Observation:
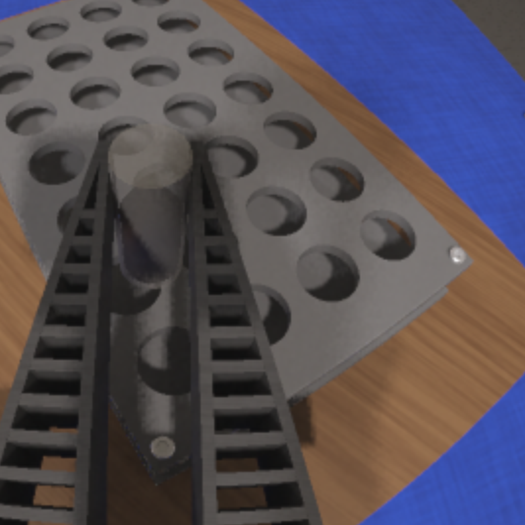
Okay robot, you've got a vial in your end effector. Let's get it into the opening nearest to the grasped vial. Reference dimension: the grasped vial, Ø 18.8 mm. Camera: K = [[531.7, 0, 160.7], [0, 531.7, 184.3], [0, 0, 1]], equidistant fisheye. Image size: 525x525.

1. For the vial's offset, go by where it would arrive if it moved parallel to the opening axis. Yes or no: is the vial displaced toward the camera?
No
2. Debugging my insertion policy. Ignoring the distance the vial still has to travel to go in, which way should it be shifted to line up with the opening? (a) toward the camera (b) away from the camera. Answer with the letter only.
a
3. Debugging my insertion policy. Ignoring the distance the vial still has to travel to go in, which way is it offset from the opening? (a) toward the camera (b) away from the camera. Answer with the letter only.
b
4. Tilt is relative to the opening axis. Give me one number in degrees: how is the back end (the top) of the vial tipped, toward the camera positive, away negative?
+3°
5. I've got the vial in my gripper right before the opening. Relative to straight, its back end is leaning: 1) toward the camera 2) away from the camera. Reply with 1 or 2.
1
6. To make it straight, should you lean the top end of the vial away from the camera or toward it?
away
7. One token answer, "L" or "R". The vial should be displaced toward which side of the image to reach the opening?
L
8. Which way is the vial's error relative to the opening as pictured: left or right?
Right
